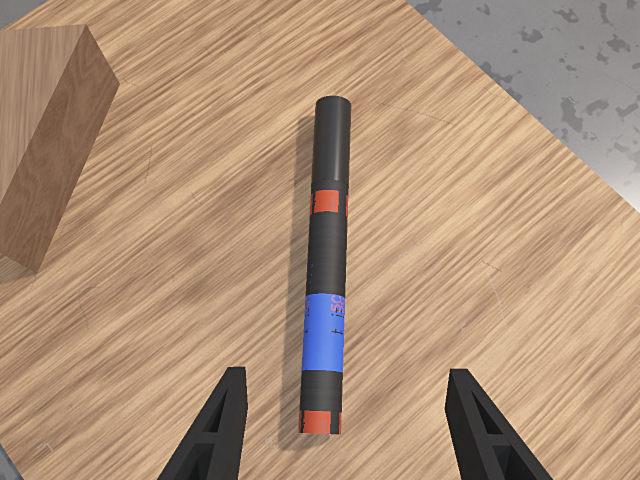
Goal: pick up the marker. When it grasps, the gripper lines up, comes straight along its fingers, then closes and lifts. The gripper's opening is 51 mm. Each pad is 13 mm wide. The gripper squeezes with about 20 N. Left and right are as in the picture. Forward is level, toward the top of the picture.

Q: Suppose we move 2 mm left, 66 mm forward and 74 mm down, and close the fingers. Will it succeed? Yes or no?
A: Yes

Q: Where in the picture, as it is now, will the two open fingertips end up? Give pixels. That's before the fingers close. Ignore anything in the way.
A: (268, 236) and (392, 237)

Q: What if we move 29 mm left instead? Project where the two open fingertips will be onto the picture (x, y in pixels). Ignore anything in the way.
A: (134, 387) and (335, 389)

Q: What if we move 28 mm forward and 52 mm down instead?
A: (266, 316) and (410, 317)

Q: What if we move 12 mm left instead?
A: (199, 387) and (400, 389)

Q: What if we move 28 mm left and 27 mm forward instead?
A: (144, 284) and (334, 285)

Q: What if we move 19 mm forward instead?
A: (249, 312) and (442, 314)

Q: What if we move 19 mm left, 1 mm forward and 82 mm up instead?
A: (10, 332) and (433, 335)

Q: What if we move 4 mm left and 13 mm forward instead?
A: (232, 336) and (427, 337)

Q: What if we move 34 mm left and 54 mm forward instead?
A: (135, 190) and (315, 192)
